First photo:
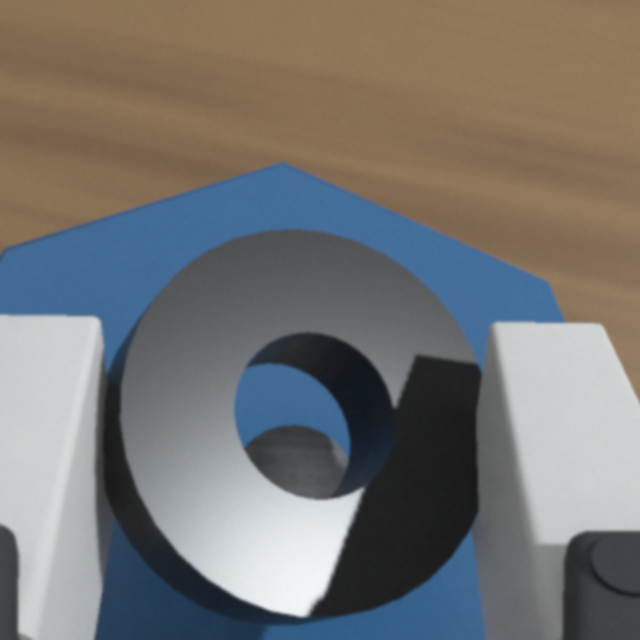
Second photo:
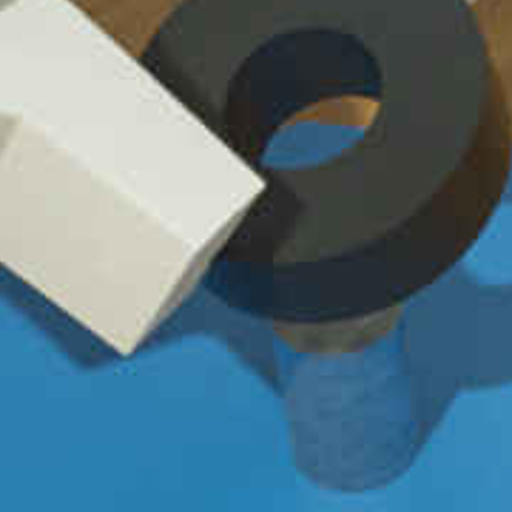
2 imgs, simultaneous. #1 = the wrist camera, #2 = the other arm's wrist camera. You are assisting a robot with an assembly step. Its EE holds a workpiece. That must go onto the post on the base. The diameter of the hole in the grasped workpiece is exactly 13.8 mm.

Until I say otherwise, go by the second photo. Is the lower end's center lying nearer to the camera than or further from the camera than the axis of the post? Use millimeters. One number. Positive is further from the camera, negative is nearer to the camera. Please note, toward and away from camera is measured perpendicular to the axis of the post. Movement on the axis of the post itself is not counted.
0.4
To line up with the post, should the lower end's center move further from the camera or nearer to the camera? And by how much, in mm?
Nearer, 0.4 mm
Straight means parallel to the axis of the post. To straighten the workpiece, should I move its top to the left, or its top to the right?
Top to the right
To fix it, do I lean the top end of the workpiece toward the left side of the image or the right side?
Right side
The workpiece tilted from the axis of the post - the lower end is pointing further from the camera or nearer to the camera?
Further
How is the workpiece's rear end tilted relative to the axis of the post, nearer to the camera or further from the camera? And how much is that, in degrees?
Nearer, 15 degrees
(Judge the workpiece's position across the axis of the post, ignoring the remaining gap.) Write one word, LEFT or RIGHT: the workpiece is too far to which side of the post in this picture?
RIGHT
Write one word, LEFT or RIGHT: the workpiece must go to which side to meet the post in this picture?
LEFT
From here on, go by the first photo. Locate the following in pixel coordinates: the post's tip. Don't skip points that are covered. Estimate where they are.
(292, 485)
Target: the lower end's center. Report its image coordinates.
(276, 440)
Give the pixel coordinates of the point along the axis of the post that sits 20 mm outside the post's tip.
(293, 444)
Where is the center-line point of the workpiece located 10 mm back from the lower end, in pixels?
(316, 414)
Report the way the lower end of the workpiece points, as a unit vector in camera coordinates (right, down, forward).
[-0.34, 0.28, 0.90]
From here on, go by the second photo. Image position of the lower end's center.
(335, 164)
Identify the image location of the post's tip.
(335, 308)
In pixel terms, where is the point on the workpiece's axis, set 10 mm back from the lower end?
(302, 97)
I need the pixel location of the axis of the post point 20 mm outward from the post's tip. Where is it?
(309, 132)
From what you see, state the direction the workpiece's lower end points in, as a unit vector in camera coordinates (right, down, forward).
[0.21, 0.32, 0.92]
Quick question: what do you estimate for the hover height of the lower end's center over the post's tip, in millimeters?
16.0 mm
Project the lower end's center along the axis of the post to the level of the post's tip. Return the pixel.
(354, 303)
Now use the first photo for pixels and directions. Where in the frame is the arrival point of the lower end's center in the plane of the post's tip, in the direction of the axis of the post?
(278, 473)
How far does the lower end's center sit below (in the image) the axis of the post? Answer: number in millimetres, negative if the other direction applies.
-1.2
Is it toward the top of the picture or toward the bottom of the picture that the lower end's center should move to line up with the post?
Down
